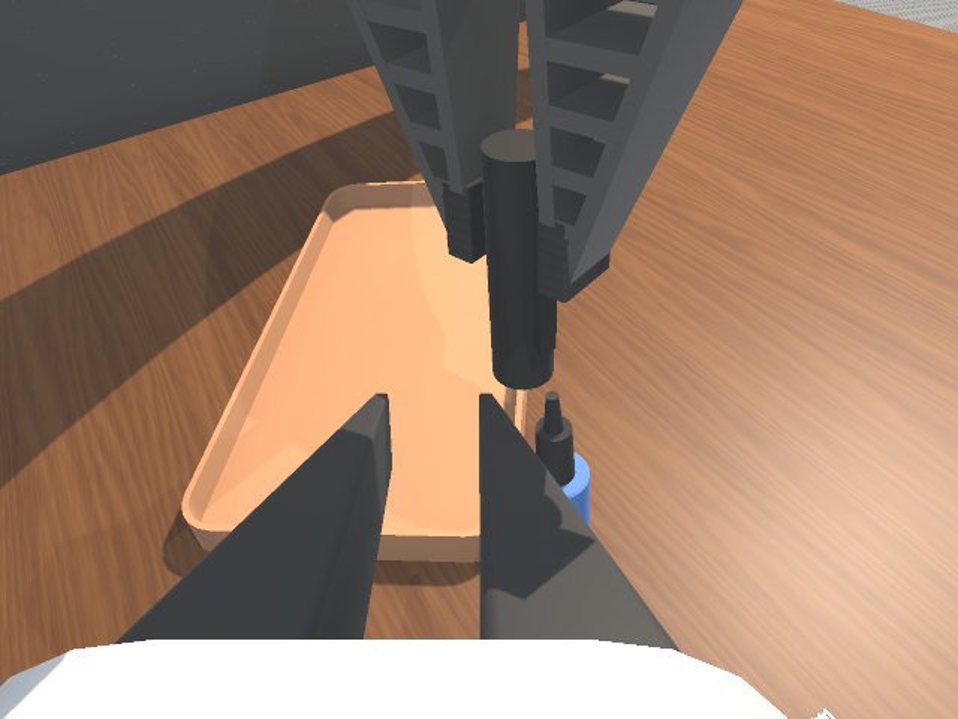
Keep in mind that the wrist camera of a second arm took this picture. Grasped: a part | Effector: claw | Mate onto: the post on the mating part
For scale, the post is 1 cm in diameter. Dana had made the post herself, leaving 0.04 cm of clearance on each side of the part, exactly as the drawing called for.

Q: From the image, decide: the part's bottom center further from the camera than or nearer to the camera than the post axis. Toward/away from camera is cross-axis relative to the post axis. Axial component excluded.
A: Further
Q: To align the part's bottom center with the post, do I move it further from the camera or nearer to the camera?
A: Nearer
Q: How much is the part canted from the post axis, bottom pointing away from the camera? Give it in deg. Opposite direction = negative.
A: -1
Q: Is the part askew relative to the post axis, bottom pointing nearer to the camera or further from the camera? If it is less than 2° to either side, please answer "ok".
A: ok
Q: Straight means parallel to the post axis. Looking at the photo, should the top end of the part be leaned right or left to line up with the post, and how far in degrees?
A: Left, 3°
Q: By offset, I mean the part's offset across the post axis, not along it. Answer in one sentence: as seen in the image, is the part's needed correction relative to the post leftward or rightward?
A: Its needed correction is rightward.
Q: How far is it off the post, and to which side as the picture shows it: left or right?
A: 6.5 mm to the left
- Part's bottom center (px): [523, 370]
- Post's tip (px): [552, 395]
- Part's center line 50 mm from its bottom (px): [519, 179]
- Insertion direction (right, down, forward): [0.10, 0.74, 0.66]
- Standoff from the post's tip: 1.4 mm
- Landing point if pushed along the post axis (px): [523, 374]
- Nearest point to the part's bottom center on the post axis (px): [551, 391]
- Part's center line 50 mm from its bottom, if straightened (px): [508, 182]
